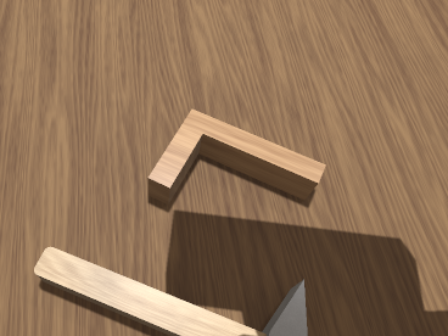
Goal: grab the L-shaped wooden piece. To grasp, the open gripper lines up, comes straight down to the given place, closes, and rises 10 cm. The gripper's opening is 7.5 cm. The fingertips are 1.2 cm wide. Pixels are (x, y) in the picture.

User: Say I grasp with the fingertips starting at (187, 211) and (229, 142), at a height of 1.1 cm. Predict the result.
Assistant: A finger hits the L-shaped wooden piece on the way in.
